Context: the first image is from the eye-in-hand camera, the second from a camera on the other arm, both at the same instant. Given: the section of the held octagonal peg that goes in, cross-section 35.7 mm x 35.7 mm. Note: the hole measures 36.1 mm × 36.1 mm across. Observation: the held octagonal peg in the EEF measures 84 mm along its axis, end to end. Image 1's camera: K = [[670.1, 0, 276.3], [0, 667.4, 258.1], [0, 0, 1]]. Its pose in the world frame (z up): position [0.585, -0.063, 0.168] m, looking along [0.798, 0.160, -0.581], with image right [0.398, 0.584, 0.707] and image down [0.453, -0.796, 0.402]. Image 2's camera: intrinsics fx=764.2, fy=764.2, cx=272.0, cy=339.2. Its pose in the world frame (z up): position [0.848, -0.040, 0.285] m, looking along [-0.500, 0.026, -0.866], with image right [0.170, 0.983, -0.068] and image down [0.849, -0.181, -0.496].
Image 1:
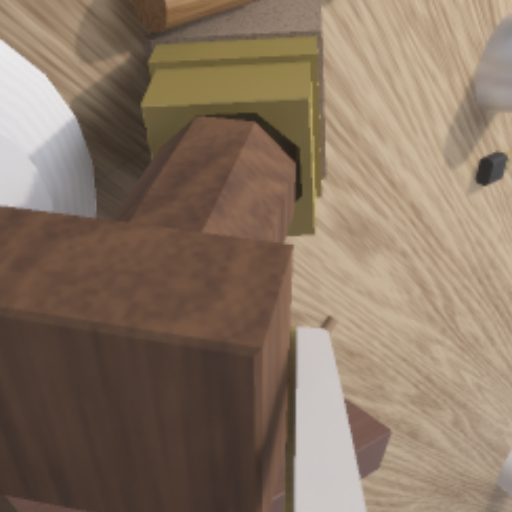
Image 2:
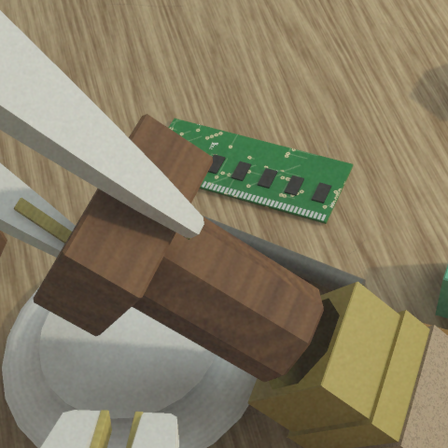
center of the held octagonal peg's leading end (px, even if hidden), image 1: (229, 177)
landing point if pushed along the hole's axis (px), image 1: (230, 172)
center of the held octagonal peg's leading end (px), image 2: (294, 337)
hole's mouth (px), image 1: (233, 175)
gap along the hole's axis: 3 mm
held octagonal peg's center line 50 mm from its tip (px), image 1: (168, 303)
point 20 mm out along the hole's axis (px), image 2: (258, 313)
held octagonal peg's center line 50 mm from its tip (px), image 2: (174, 265)
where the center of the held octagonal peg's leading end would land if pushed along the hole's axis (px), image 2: (300, 341)
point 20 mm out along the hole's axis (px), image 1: (226, 218)
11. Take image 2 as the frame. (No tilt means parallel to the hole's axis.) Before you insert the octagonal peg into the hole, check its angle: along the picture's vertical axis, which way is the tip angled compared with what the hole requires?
Up
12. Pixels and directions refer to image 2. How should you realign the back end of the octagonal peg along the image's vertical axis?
Tilt it up
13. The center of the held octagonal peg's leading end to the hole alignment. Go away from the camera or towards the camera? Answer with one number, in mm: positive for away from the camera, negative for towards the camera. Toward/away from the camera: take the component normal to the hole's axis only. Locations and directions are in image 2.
-1
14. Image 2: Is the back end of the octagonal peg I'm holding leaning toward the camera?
No.
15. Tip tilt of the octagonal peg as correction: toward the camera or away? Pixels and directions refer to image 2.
As correction, the tip should be tilted 8° away from the camera.
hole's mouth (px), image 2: (300, 343)
